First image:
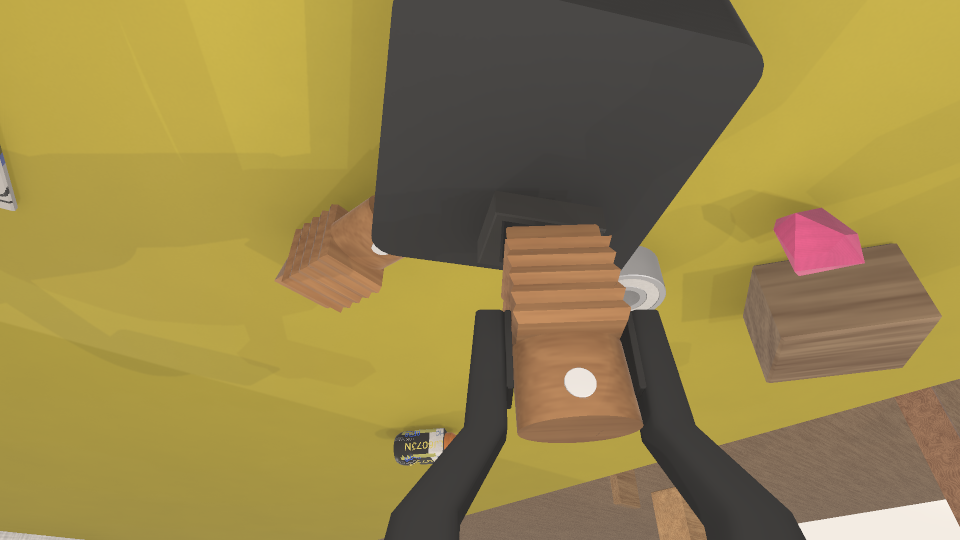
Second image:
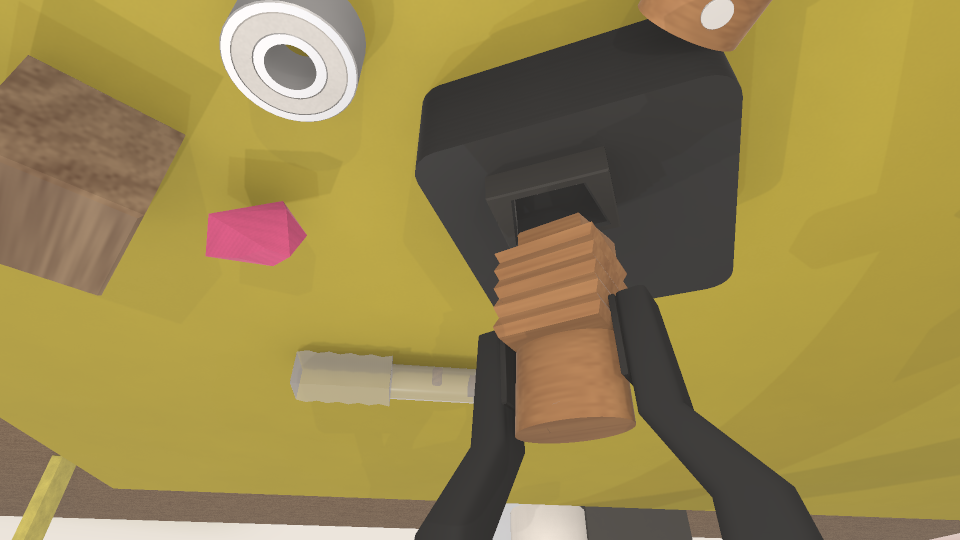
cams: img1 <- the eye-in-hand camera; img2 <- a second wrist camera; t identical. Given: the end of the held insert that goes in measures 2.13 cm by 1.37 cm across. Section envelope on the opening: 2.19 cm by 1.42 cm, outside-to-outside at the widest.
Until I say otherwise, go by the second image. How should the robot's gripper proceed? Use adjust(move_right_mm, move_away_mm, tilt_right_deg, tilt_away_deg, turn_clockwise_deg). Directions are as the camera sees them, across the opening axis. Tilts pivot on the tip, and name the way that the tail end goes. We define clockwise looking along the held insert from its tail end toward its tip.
adjust(-0.5, -5.3, 2, -2, 12)
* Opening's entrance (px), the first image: (539, 247)
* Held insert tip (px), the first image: (548, 244)
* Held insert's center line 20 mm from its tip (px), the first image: (560, 314)
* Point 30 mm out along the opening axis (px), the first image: (549, 355)
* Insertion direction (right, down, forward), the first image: [0.00, -0.80, 0.60]
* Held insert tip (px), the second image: (560, 238)
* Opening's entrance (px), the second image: (555, 214)
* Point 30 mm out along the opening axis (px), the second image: (567, 326)
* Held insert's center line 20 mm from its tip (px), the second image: (565, 311)
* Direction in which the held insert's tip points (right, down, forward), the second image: [0.03, -0.83, 0.56]
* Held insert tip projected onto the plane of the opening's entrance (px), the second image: (559, 228)
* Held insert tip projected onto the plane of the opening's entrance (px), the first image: (547, 234)
